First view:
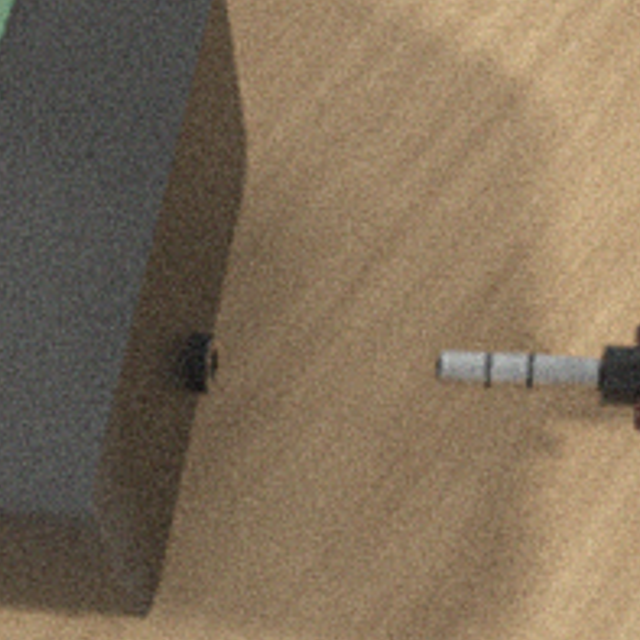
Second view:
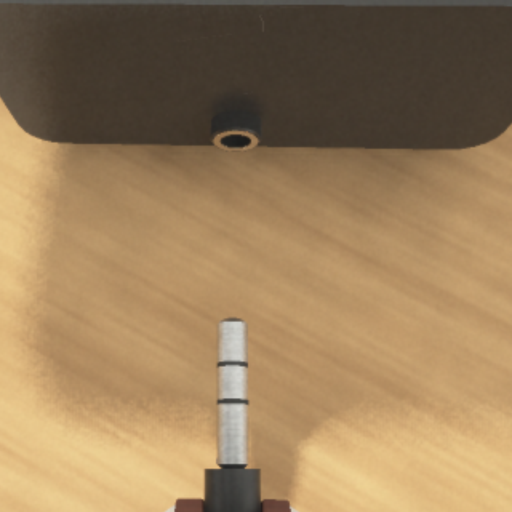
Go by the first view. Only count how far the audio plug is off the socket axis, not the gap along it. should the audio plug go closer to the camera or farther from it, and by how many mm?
farther from the camera, 5 mm
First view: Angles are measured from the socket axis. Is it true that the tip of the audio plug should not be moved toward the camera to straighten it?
No
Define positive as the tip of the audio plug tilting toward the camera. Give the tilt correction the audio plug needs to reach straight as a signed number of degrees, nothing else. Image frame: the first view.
2
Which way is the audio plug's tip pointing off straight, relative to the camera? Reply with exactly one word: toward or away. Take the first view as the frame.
away
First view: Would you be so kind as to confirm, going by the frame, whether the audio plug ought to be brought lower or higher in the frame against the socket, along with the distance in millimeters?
Lower, 4 mm
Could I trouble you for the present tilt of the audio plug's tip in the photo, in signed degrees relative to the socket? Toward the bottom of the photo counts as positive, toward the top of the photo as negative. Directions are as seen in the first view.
+3°
